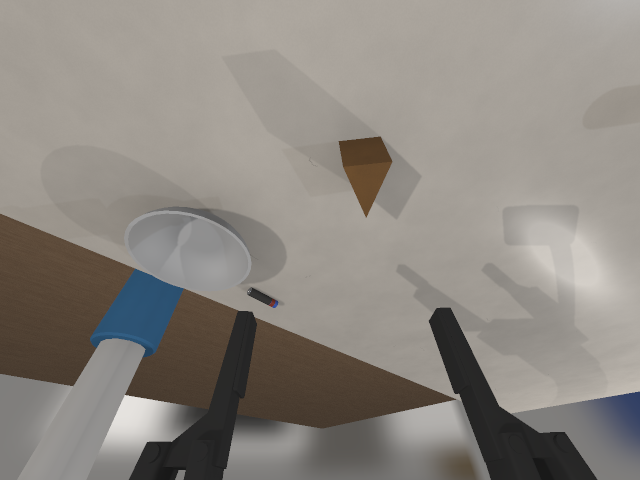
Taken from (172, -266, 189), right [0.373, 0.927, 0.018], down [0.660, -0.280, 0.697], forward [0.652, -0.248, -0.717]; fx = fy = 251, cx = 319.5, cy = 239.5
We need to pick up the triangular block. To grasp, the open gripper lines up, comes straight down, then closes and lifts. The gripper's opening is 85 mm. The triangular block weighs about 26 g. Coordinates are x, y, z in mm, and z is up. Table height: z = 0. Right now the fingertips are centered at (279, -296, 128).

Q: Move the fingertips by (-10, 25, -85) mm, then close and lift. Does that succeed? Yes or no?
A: No
